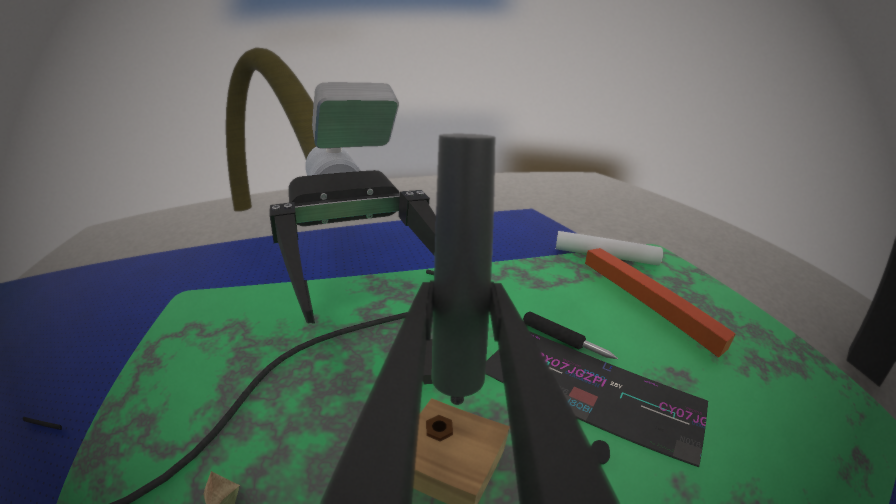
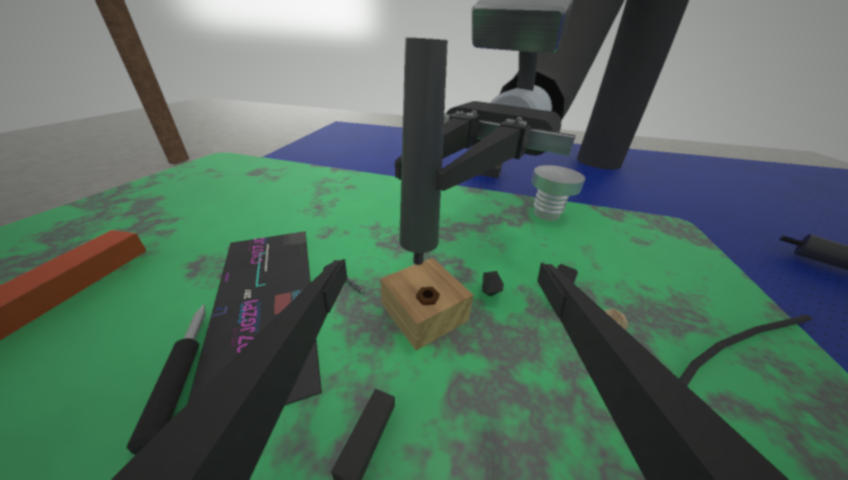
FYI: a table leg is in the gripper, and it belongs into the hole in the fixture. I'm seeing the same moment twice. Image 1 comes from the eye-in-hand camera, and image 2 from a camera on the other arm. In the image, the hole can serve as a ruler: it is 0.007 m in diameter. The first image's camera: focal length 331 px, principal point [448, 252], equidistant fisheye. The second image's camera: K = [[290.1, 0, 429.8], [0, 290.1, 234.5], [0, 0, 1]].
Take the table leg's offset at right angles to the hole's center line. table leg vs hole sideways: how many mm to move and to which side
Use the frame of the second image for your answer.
7 mm, right
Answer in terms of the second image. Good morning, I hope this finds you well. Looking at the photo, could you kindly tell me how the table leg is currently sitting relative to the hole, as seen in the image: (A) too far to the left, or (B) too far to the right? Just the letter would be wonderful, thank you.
A
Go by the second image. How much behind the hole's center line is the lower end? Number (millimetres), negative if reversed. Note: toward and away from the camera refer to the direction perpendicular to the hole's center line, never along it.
4
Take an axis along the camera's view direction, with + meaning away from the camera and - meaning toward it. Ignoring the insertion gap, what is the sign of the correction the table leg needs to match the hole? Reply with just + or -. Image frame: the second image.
-
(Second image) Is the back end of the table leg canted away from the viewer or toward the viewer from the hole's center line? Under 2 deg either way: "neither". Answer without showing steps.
neither
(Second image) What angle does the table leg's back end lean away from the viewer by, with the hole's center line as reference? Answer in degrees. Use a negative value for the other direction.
0
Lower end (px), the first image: [457, 400]
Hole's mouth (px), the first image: [439, 426]
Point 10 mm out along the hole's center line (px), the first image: [439, 413]
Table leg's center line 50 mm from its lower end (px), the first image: [461, 305]
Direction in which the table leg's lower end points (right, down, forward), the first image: [-0.01, 0.91, 0.41]
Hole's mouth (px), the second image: [427, 294]
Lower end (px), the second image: [418, 262]
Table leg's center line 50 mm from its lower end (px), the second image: [421, 180]
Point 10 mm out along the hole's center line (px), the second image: [428, 281]
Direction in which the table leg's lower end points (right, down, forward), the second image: [-0.05, 0.83, 0.55]
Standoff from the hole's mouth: 21 mm
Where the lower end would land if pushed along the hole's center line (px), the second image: [417, 288]
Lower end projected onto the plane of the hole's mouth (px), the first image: [455, 427]
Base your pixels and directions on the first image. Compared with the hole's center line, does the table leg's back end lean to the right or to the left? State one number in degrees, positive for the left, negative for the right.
0
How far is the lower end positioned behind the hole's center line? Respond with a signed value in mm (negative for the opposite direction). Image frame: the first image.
0
